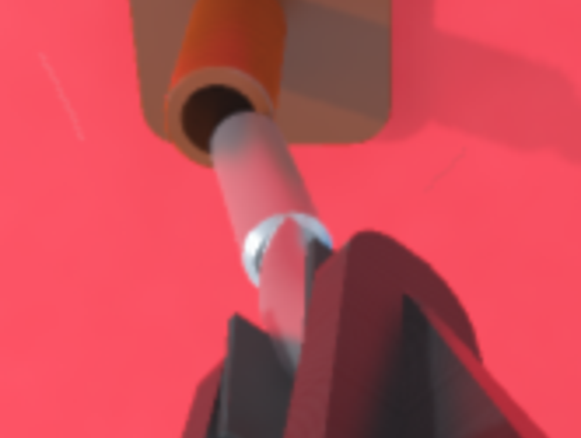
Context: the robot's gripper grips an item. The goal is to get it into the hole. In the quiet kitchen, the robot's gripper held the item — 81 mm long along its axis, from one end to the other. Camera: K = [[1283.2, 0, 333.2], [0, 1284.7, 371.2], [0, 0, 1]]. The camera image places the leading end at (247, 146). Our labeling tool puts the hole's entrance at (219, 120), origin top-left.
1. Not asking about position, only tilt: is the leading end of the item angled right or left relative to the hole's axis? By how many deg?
10° left
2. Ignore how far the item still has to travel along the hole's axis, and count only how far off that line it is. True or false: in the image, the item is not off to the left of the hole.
True
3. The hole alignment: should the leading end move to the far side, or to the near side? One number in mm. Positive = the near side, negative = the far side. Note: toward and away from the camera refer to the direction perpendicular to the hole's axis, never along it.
2.3
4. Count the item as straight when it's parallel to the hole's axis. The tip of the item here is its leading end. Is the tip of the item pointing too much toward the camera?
No
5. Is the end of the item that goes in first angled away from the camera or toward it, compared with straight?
away
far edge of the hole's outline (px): (213, 155)
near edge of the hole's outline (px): (225, 84)
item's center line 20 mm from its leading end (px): (268, 202)
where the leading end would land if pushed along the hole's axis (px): (247, 143)
